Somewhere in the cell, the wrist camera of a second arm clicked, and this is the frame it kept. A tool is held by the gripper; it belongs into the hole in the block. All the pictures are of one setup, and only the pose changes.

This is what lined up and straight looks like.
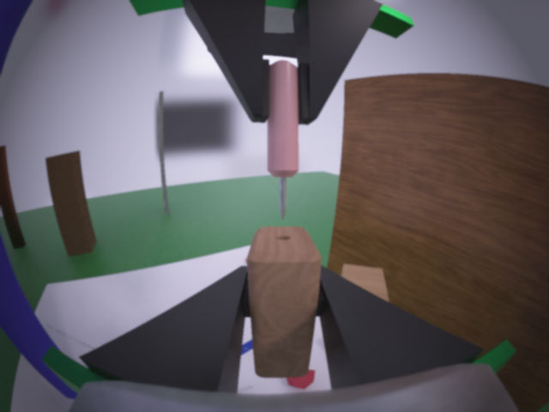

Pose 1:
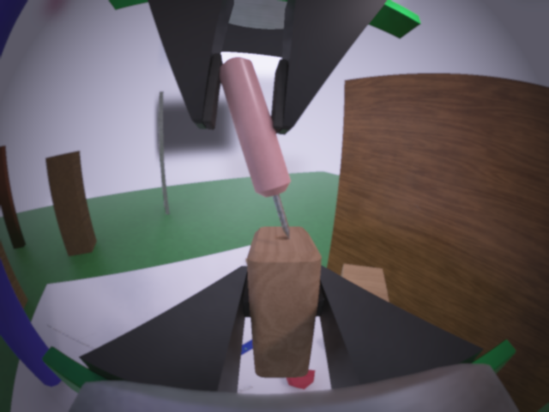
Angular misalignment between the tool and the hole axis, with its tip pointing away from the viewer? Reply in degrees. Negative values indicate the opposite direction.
4.6

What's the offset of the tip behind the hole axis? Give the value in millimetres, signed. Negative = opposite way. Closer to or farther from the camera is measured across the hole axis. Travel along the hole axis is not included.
-9

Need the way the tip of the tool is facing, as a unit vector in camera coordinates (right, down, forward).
[0.30, 0.93, 0.20]

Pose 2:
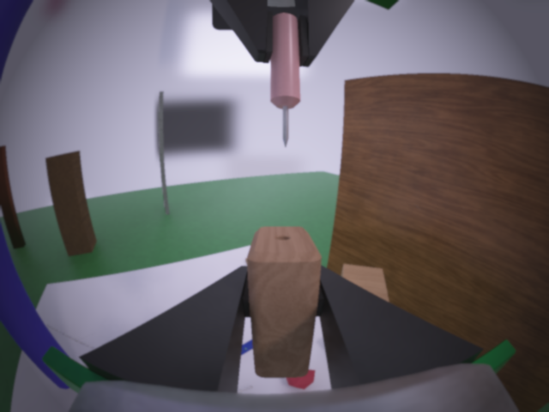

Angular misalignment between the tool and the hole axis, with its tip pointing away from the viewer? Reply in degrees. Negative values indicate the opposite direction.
0.0

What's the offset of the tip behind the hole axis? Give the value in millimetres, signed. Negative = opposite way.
1

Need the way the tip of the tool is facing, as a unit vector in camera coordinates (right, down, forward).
[0.00, 0.99, 0.14]

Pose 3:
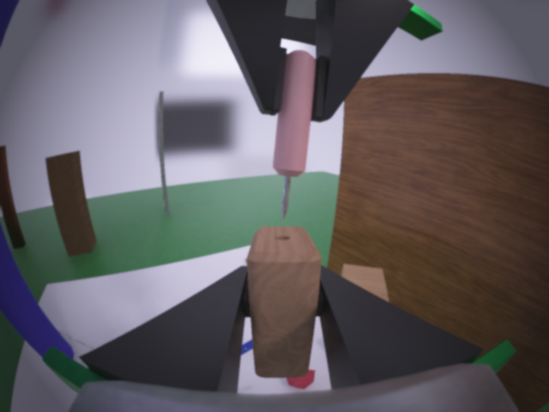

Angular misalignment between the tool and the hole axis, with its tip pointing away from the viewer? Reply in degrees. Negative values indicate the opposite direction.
5.3

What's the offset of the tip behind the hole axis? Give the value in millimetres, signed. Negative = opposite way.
-2

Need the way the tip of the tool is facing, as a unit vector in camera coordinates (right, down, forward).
[-0.10, 0.97, 0.24]

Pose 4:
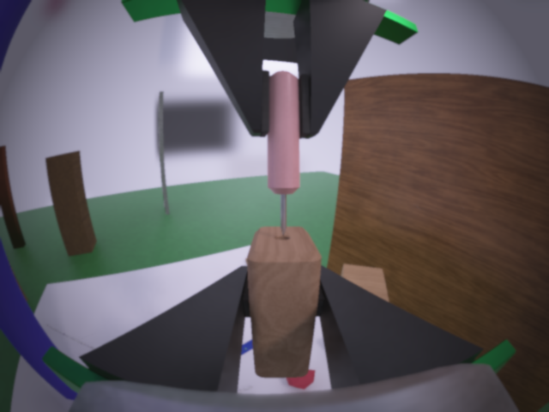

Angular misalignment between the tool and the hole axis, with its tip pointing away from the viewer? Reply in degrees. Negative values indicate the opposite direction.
0.2

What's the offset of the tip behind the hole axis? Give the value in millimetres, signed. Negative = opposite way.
-1

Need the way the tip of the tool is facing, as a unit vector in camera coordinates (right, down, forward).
[0.00, 0.99, 0.15]

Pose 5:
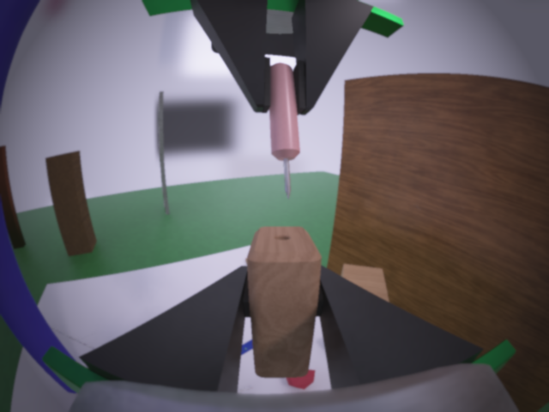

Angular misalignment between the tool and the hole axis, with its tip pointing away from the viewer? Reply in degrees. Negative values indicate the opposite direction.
-10.1

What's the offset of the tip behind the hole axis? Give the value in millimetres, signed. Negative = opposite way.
3

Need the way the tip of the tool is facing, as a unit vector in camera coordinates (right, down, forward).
[0.05, 1.00, -0.03]

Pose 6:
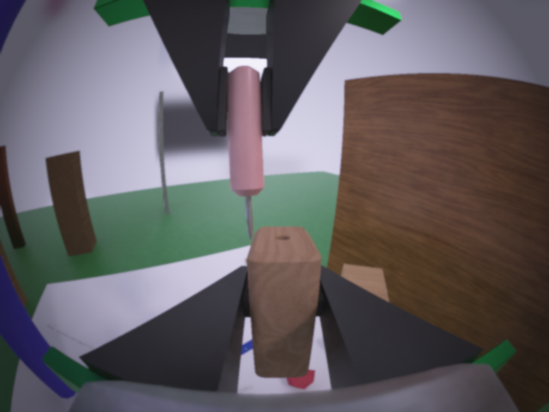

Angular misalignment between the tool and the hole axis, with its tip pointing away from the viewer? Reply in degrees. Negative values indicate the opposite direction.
0.9

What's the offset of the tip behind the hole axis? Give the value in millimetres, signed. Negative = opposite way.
-5

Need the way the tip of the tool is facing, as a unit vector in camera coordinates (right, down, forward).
[0.04, 0.99, 0.16]

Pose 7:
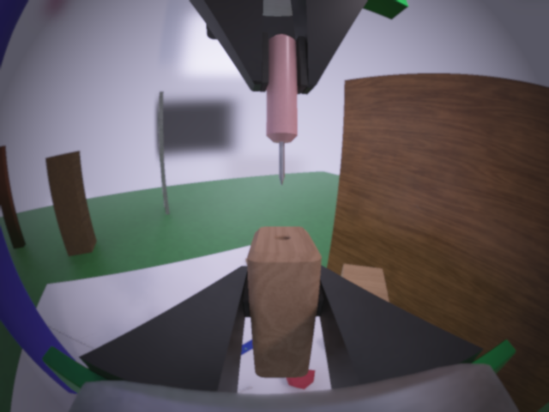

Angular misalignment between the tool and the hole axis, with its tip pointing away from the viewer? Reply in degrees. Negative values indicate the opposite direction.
-0.3

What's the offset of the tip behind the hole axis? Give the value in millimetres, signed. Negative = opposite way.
0

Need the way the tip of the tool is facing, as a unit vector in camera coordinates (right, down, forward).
[0.00, 0.99, 0.14]
